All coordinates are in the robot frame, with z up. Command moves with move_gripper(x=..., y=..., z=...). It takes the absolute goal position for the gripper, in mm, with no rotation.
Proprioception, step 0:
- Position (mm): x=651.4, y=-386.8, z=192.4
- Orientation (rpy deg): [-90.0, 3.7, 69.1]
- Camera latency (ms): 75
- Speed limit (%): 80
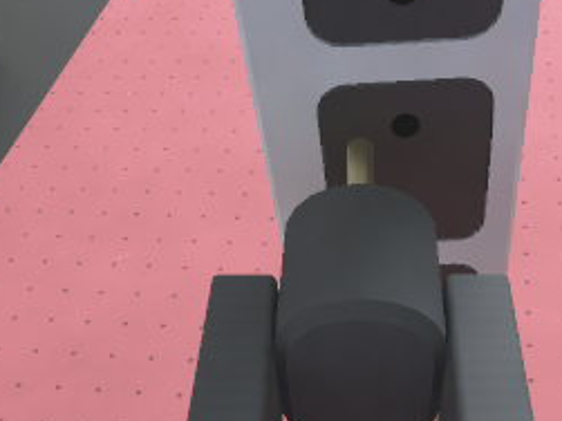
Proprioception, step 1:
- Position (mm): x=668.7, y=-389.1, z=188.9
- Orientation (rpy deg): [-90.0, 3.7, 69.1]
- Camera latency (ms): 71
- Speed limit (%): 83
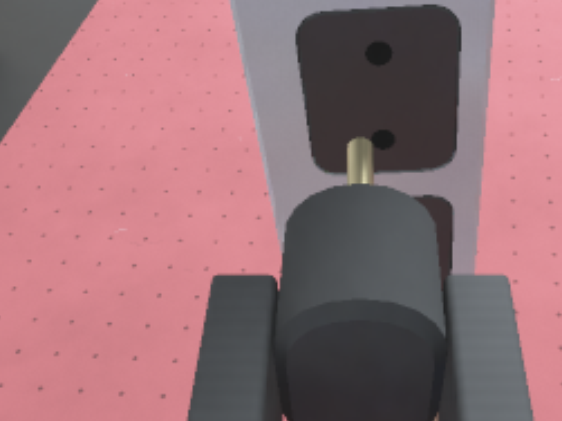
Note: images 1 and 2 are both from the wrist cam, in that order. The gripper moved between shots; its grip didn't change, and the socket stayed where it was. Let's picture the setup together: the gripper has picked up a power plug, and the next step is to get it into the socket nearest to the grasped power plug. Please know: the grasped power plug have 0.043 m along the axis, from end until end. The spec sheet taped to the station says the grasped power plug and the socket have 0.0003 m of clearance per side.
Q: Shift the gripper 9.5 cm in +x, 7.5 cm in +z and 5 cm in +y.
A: move_gripper(x=763.7, y=-339.1, z=263.9)
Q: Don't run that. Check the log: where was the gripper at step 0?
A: x=651.4, y=-386.8, z=192.4
